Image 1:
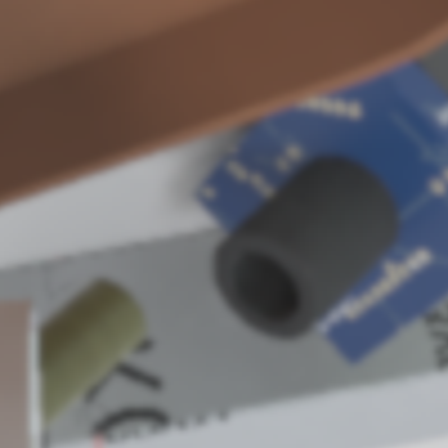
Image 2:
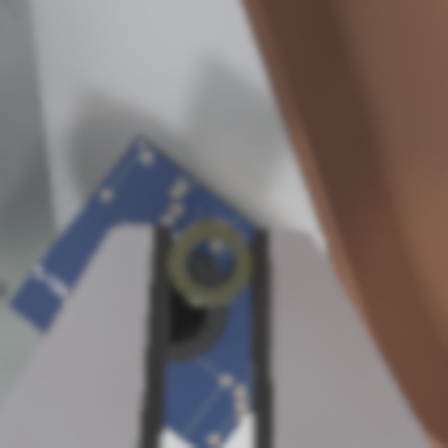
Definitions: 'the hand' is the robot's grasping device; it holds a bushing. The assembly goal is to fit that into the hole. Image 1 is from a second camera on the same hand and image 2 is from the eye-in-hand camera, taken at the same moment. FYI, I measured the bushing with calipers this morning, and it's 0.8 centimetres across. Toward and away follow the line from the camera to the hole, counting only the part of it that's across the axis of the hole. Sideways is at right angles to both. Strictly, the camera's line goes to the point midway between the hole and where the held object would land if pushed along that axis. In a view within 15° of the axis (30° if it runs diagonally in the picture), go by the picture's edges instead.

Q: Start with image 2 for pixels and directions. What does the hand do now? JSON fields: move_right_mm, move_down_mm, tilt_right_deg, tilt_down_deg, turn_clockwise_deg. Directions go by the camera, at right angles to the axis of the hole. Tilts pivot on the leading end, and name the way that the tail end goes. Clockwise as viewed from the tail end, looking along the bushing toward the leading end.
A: {"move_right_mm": -4.5, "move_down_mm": 7.4, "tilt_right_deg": 0, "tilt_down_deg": 1, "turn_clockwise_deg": 0}
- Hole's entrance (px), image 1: [263, 288]
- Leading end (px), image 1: [114, 312]
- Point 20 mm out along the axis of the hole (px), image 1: [153, 394]
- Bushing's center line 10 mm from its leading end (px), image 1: [52, 366]
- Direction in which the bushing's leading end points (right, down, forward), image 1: [0.63, -0.55, 0.55]
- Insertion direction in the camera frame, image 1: [0.61, -0.56, 0.56]
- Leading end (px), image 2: [211, 254]
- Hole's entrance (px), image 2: [174, 308]
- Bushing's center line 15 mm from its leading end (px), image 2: [211, 260]
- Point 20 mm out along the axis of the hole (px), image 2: [169, 325]
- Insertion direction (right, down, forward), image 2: [0.00, -0.06, 1.00]
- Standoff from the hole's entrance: 15.7 mm
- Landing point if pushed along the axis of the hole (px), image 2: [211, 247]
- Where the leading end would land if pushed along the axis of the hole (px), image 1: [202, 232]
